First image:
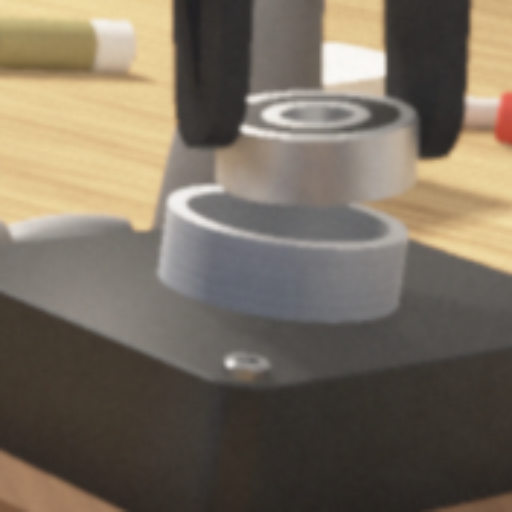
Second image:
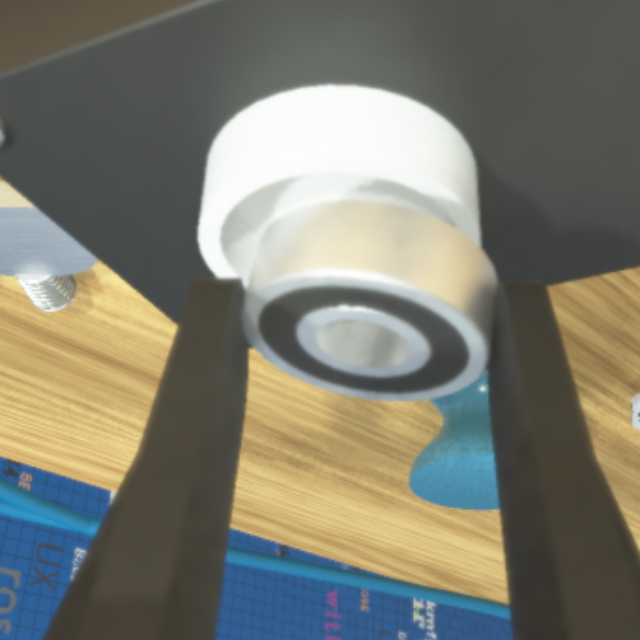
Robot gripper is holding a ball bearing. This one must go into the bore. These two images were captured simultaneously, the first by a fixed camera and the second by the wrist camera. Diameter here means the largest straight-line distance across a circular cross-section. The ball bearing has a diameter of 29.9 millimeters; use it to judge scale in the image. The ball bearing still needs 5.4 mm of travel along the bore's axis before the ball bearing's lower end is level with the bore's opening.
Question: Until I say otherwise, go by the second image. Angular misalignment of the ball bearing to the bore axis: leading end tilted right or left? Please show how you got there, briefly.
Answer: Leading end at (376, 275)
10 mm back along its center line: (362, 345)
If it were straight, that would be at (375, 346)
The difference has a component of 13.0 px left
At about 8.45 px/mm, that's 13.0 / 8.45 = 1.5 mm
Its tail end leans asin(1.5 / 10) = 9° that way, so its leading end points right
Final answer: Right

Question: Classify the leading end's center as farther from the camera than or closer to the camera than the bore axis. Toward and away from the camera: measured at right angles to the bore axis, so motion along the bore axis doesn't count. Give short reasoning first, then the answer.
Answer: The second image: leading end at (376, 275), bore at (340, 249)
The first image: leading end at (317, 178), bore at (288, 215)
Let g be the gap along the axis, d the offset away from the second image's camera, and s the offset to the right in the second image
s ≈ 4.6 mm
In the second image it looks 3.2 mm out along the axis: 0.82 g + 0.57 d - 0.01 s = 3.2
In the first image it looks 6.1 mm out along the axis: 0.98 g - 0.2 d + 0.08 s = 6.1
Solving: g = 5.4 mm, d = -2.1 mm
Final answer: Closer

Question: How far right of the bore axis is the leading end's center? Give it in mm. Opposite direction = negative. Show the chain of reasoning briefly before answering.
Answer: Leading end at (376, 275), bore at (340, 249)
Gap along the axis ≈ 5.4 mm
Pushed straight in, it lands at (376, 240)
Its miss has a component of 36.5 px right
Scale that way ≈ 7.85 px/mm
Offset = 36.5 / 7.85 = 4.6 mm
Final answer: 4.6
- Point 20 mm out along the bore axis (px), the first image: (306, 83)
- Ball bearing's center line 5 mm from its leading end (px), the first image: (316, 145)
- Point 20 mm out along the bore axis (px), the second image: (335, 388)
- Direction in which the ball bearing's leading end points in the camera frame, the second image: [0.17, -0.85, 0.50]
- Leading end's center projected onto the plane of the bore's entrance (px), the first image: (312, 213)
